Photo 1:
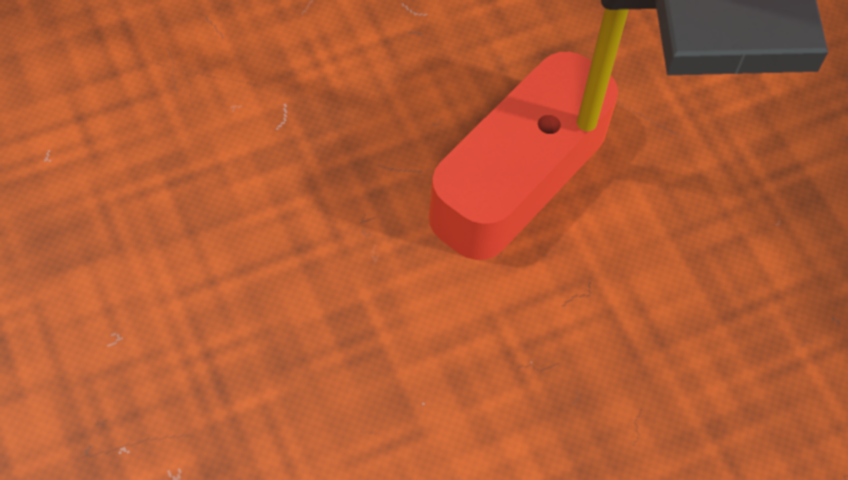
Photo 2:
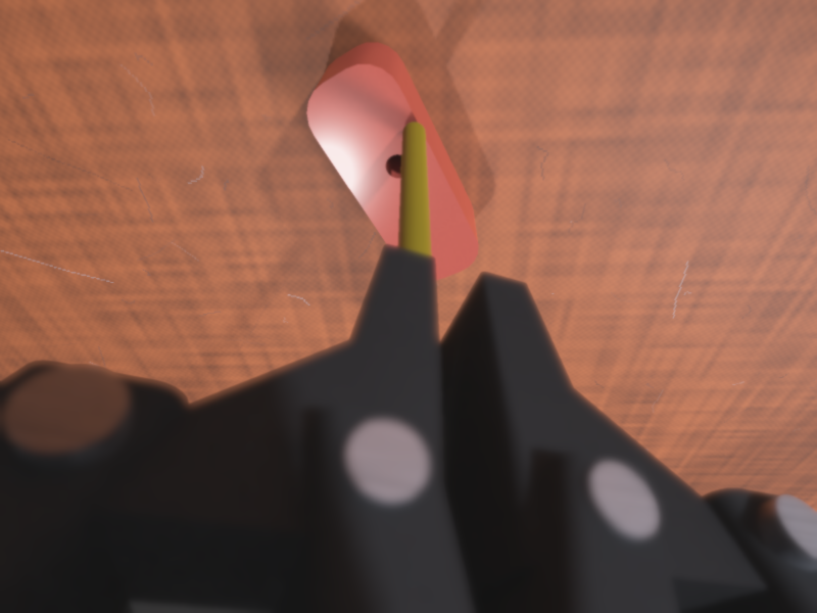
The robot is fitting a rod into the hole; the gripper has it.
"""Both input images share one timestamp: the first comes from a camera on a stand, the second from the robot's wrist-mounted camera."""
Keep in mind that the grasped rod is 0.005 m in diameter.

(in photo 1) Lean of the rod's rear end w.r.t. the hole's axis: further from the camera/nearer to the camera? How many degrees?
2 degrees nearer
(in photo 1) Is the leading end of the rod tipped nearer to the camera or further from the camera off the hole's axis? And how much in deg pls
2 degrees further
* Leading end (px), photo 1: (586, 122)
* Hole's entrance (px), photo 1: (549, 124)
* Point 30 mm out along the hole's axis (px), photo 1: (566, 50)
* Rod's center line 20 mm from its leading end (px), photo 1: (598, 76)
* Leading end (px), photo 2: (413, 133)
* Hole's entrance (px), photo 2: (398, 166)
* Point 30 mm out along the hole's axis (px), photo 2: (389, 239)
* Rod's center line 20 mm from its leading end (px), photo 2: (414, 179)
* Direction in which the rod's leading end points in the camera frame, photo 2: [0.00, -0.71, 0.71]
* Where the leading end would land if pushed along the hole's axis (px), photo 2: (414, 130)
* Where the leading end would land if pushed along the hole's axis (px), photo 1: (585, 126)
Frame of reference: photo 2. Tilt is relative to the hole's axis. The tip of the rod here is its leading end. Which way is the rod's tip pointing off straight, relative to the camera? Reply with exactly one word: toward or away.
toward
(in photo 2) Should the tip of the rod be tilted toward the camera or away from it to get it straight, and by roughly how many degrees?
Away from the camera, 2°
